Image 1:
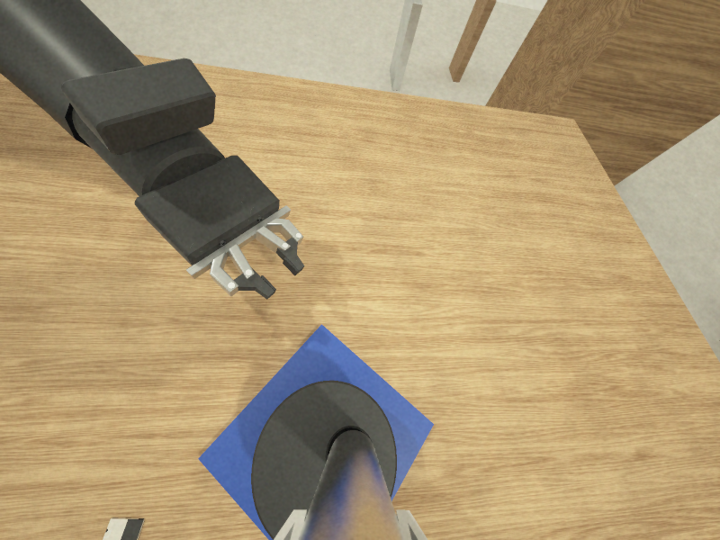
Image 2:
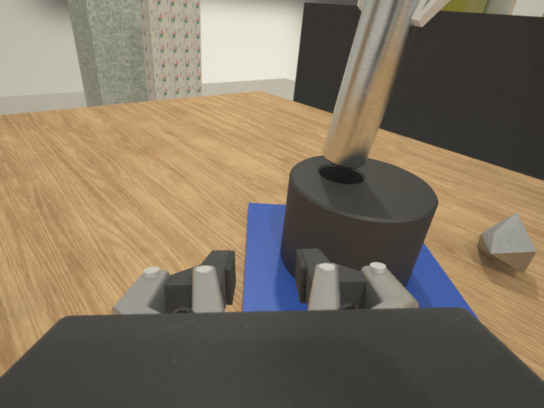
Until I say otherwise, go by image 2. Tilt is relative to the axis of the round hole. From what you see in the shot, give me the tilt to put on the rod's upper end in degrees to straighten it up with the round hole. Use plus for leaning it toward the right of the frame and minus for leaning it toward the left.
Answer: -6°

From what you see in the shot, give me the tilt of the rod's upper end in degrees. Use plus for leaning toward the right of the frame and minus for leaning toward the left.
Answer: 6°

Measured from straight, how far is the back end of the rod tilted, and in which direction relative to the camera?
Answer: 4°, toward the camera

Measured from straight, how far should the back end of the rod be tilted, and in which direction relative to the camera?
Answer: 4°, away from the camera

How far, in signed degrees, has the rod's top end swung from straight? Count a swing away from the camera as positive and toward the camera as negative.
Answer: -4°
